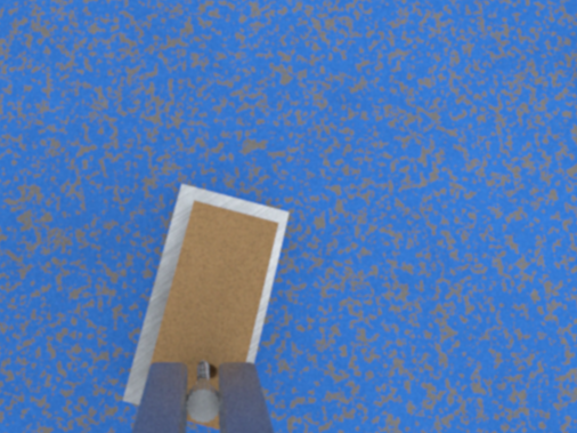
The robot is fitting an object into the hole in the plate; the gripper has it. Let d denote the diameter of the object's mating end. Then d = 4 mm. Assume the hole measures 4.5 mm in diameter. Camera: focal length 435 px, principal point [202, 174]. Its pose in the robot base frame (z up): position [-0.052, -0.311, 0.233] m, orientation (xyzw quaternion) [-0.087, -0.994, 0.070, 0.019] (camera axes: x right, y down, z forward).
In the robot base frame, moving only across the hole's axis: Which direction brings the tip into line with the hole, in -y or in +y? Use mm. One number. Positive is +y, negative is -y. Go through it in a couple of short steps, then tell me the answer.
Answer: Move right ≈ 2.3 mm, along [-1.00, 0.06, 0.00]
Move away from the camera ≈ 2.3 mm, along [0.06, 1.00, 0.00]
y: 2.3 × 0.06 + 2.3 × 1.0 = 2.4 mm
Answer: 2.4
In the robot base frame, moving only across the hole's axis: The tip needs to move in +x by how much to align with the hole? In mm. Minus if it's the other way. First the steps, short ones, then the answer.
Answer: Move right ≈ 2.3 mm, along [-1.00, 0.06, 0.00]
Move away from the camera ≈ 2.3 mm, along [0.06, 1.00, 0.00]
x: 2.3 × -1.0 + 2.3 × 0.06 = -2.2 mm
Answer: -2.2
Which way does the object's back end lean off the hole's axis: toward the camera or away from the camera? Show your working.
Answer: If it were straight, the object would be seen about 16° from end-on
It's seen about 24° from end-on
Its back end leans 24 - 16 = 8° away from the camera, so its tip points toward the camera
Answer: away
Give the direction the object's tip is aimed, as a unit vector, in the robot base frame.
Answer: [-0.05, -0.14, -0.99]
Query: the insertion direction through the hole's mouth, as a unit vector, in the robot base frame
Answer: [0.00, 0.00, -1.00]
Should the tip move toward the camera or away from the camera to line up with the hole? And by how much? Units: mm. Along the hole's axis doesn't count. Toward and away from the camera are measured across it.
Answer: away, 2.3 mm
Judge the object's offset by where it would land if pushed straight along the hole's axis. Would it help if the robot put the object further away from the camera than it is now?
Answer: Yes
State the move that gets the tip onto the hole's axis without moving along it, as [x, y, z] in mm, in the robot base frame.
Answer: [-2.2, 2.5, 0.0]
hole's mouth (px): [210, 371]
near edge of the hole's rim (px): [210, 365]
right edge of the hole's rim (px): [217, 371]
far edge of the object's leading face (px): [203, 371]
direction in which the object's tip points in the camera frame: [0.00, 0.00, 1.00]
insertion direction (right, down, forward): [-0.03, 0.14, 0.99]
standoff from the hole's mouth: 0.4 mm
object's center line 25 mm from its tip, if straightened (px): [205, 391]
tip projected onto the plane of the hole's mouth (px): [203, 365]
